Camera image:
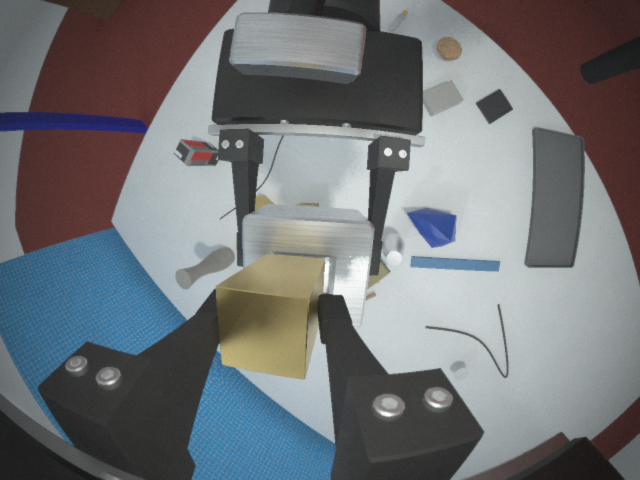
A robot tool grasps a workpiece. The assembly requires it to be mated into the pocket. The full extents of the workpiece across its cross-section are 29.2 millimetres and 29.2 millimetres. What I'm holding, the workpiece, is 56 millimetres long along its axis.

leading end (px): (294, 284)
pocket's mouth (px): (302, 284)
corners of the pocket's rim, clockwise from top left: (273, 254), (333, 258), (328, 311), (273, 307)
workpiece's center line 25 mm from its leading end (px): (283, 301)
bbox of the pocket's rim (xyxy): [273, 254, 333, 311]
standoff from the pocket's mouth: 5.7 mm
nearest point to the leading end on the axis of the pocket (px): (301, 288)
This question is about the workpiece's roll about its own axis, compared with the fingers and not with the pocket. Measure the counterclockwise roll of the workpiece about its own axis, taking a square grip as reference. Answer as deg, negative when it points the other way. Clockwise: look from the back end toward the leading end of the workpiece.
-1
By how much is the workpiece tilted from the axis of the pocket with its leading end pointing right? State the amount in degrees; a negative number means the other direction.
7
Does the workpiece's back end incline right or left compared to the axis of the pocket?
left
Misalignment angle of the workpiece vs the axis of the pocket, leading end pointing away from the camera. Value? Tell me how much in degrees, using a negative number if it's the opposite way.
5
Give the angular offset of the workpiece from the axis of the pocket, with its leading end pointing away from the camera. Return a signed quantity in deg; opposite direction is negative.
5
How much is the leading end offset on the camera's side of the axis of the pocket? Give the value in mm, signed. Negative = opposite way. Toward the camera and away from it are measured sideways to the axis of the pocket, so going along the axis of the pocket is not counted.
1.5
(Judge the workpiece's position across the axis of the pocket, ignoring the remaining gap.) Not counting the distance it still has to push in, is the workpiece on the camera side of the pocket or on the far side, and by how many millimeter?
On the camera side, 1.5 mm.
